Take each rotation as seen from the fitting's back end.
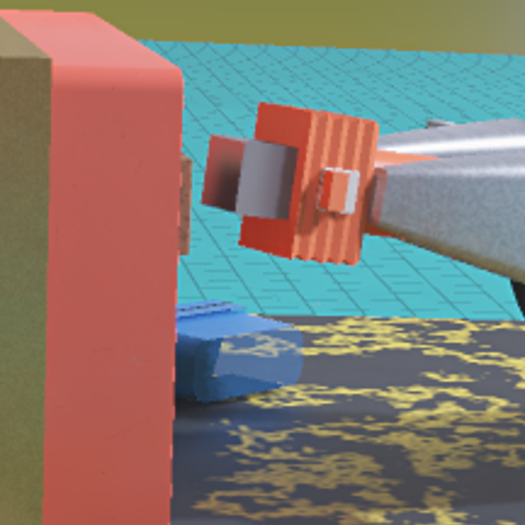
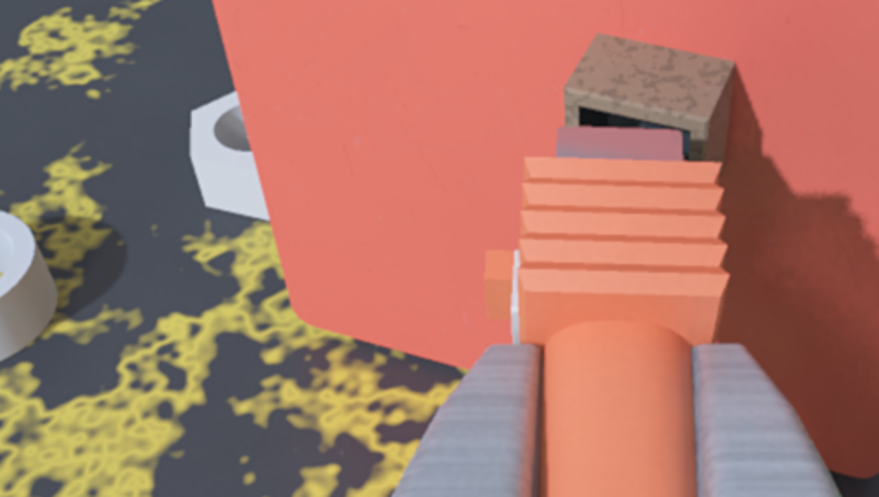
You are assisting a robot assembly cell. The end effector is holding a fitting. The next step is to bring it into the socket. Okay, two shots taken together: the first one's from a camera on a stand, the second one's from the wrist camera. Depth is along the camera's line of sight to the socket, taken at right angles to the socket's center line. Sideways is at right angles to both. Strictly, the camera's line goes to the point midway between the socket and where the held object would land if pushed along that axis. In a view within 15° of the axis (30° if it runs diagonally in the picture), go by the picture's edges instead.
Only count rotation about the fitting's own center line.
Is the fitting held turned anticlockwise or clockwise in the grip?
clockwise
